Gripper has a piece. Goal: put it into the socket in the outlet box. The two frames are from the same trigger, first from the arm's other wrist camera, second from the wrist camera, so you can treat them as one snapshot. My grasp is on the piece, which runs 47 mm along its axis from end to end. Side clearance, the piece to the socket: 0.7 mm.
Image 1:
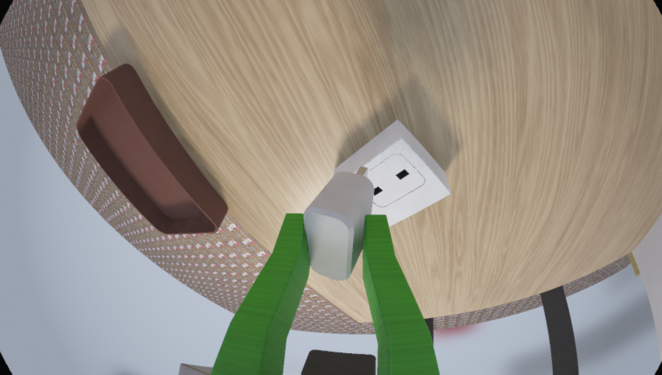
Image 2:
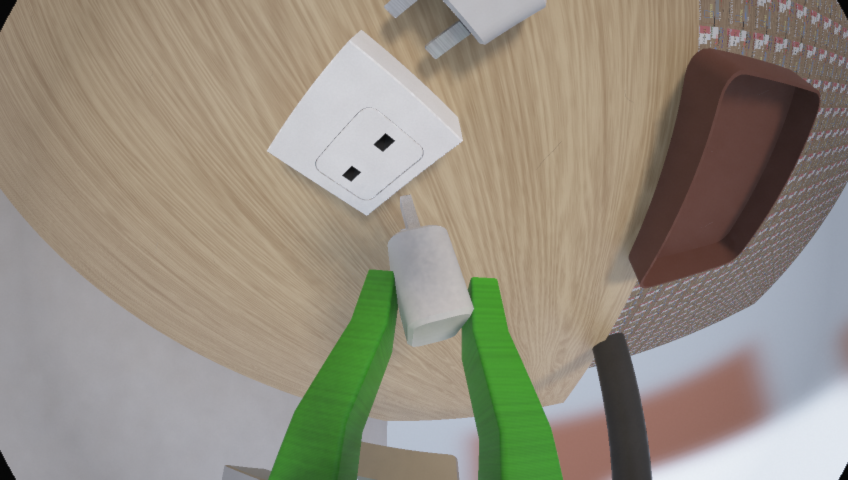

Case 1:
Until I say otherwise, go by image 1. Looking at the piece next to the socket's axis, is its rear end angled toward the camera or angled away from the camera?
Toward

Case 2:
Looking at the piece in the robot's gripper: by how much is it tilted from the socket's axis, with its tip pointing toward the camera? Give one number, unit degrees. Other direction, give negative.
-12

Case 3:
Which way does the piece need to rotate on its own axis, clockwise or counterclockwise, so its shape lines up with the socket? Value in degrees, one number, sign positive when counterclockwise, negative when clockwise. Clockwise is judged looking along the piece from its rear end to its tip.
-44

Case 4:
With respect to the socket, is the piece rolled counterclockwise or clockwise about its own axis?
Counterclockwise

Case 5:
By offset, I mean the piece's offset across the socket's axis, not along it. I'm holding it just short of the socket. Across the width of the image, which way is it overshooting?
To the left.

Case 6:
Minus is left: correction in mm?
15.6 mm

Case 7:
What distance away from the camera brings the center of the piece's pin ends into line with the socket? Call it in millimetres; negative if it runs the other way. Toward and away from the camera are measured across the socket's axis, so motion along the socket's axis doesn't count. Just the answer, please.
14.5

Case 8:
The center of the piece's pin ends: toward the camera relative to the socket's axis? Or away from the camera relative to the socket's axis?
Toward

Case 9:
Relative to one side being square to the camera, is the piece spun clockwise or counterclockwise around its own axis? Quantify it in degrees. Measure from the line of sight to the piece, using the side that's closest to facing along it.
Counterclockwise, 20°

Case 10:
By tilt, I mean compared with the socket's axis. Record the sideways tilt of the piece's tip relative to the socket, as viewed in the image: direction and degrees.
Right, 14°

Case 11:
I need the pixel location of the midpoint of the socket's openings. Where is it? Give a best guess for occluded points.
(389, 183)

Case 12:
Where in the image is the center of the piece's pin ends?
(362, 189)

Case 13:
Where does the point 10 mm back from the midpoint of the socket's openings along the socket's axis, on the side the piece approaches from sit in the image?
(389, 194)

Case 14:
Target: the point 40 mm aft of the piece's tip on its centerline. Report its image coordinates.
(333, 239)

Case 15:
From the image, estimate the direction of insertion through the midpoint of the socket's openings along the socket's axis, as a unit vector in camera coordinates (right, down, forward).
[0.14, -0.69, 0.71]

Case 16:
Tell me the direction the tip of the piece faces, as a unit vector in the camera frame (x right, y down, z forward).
[0.39, -0.51, 0.76]

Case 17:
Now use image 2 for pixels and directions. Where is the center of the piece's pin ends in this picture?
(404, 217)

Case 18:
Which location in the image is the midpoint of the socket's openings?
(367, 158)

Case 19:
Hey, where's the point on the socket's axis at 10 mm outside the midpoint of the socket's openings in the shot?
(363, 173)

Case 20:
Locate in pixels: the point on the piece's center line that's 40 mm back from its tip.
(432, 313)

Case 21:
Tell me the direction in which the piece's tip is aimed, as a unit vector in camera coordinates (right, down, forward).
[-0.26, -0.85, 0.47]

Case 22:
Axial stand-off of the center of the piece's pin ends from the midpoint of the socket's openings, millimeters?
21.0 mm

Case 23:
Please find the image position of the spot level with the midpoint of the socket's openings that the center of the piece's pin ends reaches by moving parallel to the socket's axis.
(406, 183)

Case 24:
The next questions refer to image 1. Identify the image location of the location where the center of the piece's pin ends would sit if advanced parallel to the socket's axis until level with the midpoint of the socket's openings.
(364, 165)

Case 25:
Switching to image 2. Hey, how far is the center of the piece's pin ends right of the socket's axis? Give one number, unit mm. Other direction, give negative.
18.6

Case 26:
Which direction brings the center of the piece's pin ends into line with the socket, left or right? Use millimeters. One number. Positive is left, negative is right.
18.6
